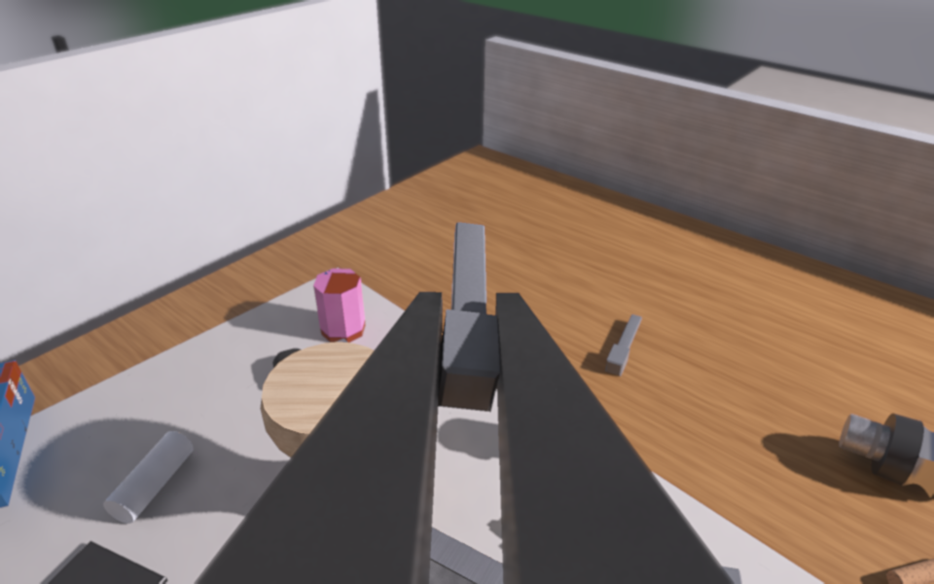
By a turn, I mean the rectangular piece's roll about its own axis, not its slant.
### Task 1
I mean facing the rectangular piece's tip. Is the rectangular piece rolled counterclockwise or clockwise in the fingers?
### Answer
Counterclockwise
